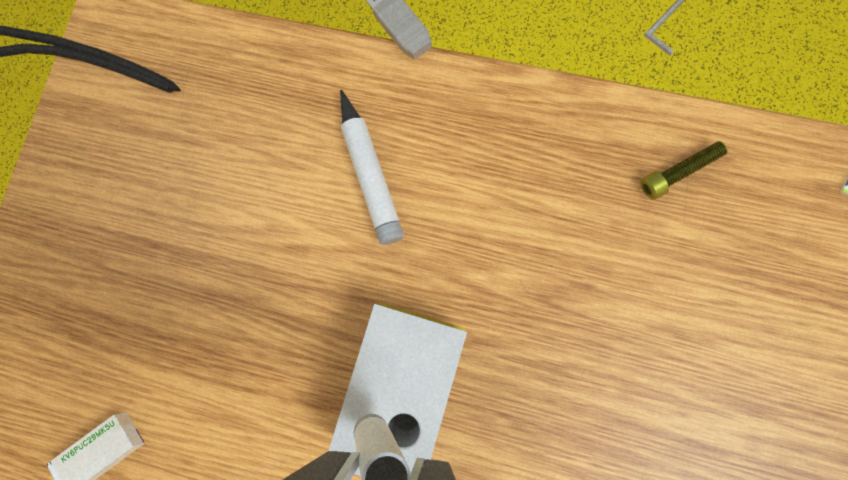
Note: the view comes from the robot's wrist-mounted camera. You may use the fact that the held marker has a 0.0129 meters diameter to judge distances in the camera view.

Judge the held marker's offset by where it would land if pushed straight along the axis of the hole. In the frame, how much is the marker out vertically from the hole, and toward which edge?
3 mm, toward the top edge

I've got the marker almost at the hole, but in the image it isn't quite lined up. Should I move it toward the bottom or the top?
bottom

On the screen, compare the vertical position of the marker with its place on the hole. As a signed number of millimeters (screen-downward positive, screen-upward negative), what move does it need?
+3 mm

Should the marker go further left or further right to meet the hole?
right

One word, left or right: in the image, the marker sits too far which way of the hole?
left

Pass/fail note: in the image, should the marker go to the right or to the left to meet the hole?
To the right

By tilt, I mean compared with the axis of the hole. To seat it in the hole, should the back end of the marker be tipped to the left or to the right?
left

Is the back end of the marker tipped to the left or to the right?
right

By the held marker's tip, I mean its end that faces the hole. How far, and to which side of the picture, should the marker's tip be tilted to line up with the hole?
9.2° to the right
